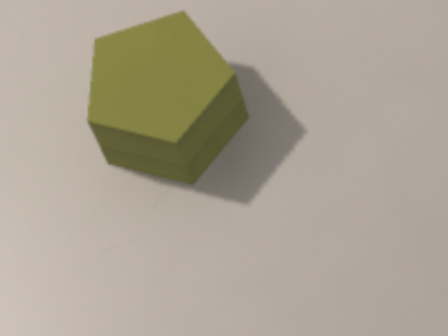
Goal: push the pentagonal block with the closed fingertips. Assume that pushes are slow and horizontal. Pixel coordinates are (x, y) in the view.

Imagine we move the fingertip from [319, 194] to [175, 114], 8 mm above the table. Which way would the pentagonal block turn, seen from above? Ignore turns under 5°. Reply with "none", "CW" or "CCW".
none
